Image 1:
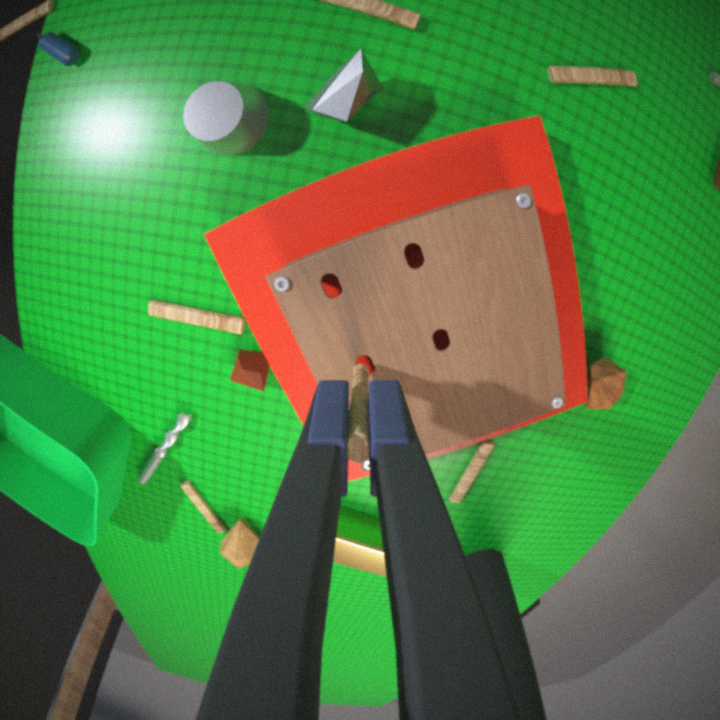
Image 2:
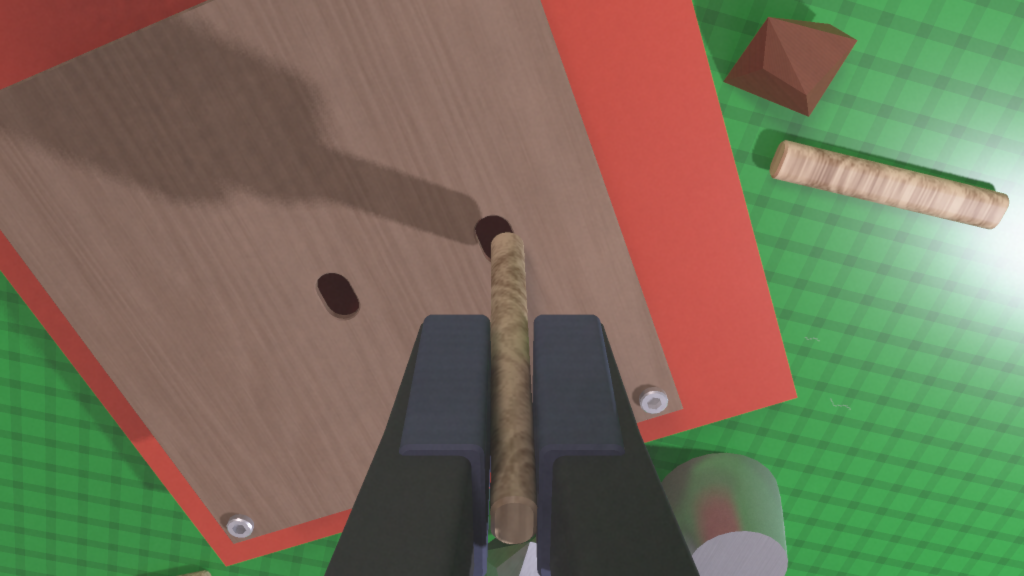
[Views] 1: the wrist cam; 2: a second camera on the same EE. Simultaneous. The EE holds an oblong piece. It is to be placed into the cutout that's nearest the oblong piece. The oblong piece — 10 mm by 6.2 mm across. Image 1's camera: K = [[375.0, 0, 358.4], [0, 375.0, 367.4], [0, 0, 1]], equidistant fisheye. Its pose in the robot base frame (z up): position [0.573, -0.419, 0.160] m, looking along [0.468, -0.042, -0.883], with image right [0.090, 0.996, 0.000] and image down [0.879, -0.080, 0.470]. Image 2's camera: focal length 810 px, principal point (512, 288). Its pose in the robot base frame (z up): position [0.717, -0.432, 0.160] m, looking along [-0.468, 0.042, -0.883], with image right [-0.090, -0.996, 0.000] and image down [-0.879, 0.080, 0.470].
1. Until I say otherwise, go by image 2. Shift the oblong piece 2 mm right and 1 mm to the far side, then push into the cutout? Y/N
No. That move goes the wrong way. Swing the oblong piece's tail end 9.5° to the near side, pivoting on its tip. Turn it 21.0° counterclockwise, as seen from its tail end. Shift the oblong piece 2 mm left and 1 mm to the far side. Then slide it straight in.
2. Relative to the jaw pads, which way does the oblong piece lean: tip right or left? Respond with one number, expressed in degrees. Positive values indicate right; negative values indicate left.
-1.1
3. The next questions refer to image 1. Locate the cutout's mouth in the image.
(365, 366)
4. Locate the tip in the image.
(361, 374)
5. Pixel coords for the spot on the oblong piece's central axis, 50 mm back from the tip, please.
(358, 429)
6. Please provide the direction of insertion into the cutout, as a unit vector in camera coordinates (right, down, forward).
[0.00, -0.47, 0.88]
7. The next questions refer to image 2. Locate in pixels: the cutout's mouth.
(496, 241)
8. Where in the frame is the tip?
(507, 252)
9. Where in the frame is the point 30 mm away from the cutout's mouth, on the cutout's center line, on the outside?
(493, 316)
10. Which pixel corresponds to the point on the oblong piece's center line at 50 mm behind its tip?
(512, 453)
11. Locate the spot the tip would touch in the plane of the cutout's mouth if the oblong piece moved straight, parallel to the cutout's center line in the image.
(507, 238)
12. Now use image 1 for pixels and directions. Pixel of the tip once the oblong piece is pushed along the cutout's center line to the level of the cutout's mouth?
(360, 367)
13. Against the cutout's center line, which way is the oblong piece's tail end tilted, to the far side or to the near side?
near side
